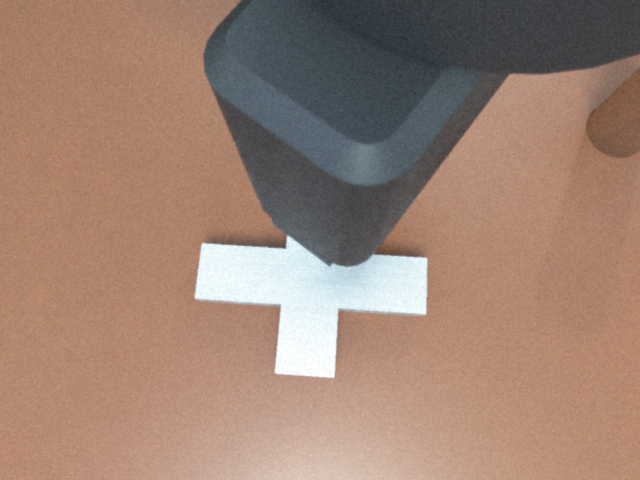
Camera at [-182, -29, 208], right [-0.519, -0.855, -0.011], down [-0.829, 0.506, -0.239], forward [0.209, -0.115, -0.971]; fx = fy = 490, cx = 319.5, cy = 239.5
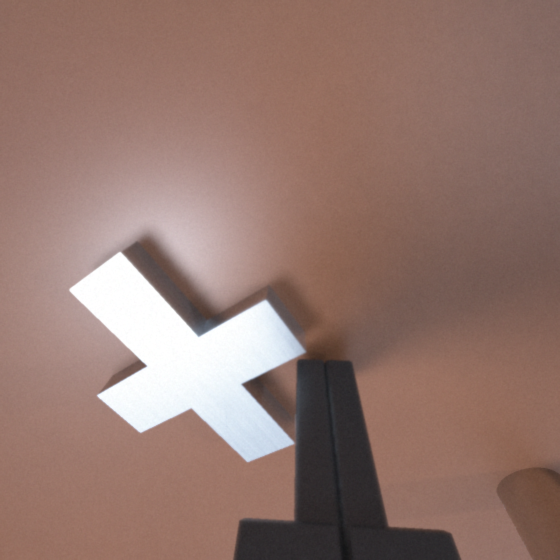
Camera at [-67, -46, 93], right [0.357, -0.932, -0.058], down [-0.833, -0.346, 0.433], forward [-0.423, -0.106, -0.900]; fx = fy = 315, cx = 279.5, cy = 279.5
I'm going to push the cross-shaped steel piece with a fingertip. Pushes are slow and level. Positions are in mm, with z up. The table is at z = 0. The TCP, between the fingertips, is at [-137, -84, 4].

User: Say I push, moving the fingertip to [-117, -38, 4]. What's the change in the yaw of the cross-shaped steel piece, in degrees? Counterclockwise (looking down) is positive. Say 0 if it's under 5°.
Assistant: 48
